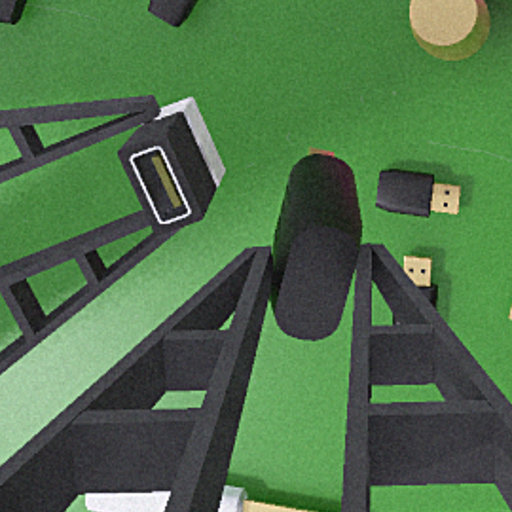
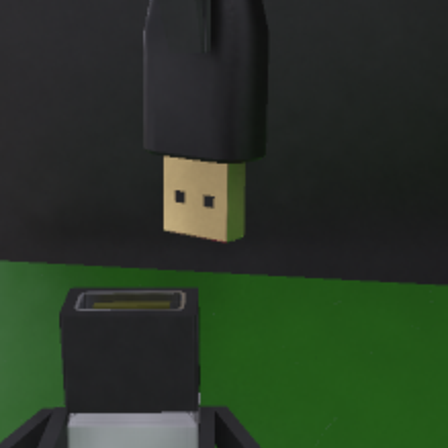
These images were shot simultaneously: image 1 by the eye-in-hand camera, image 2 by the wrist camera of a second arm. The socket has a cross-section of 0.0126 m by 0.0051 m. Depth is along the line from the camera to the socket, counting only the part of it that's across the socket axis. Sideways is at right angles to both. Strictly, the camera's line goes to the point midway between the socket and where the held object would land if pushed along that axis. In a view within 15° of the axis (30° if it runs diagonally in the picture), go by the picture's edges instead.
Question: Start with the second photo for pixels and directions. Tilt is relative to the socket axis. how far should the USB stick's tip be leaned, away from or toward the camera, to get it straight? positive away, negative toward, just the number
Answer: +4°
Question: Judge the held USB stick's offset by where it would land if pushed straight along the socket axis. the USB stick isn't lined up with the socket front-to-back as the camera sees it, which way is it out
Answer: back, away from the camera
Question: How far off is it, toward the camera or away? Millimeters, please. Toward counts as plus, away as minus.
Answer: -24.0 mm
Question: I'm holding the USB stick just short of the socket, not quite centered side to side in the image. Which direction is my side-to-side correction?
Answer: Leftward.
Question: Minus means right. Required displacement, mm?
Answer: 10.0 mm
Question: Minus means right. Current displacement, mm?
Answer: -10.0 mm
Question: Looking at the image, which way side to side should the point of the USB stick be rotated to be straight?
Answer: Right
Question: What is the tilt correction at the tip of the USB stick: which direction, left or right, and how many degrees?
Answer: Right, 2°
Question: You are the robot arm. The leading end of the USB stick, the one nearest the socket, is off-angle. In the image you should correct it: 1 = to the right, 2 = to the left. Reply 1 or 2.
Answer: 1
